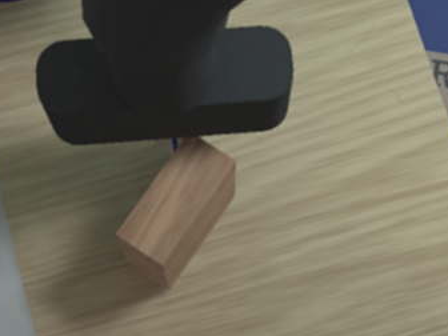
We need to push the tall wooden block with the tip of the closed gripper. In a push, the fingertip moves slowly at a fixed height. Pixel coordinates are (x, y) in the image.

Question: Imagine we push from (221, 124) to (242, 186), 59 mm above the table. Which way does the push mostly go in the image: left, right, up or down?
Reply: down

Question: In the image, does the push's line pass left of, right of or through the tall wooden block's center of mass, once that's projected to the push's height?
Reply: Right of it

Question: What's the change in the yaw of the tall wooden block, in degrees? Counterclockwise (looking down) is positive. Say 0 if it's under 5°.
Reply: -25
